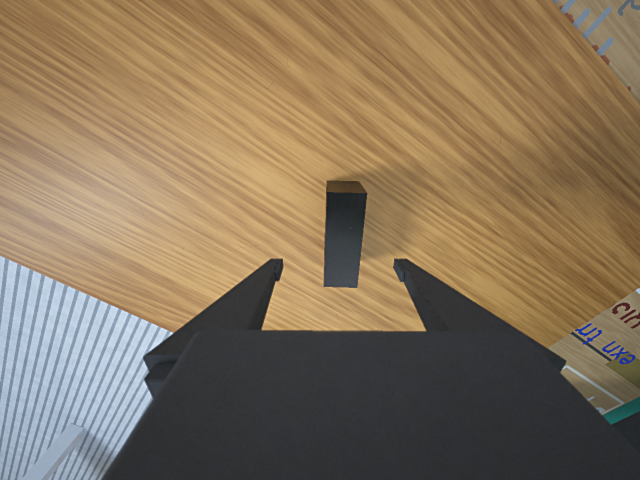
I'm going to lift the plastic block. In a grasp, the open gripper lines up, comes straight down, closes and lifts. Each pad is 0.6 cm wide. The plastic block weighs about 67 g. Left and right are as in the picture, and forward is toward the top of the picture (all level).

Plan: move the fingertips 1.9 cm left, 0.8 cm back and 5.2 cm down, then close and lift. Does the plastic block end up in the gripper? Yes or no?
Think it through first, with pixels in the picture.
Open fingertips: (270, 238) and (350, 238)
Their height above the table: 1.7 cm
Way in: a finger hits the plastic block at (356, 248).
Answer: No

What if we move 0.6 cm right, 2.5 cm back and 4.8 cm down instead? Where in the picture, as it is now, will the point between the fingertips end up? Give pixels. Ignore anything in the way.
(342, 259)

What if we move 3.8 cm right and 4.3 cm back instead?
(393, 320)

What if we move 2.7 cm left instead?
(291, 263)

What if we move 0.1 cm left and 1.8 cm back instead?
(335, 288)

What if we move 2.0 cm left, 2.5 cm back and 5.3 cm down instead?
(310, 256)

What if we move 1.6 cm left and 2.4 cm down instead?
(312, 244)

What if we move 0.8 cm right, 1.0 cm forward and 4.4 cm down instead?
(346, 220)

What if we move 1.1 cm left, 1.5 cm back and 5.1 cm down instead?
(320, 247)
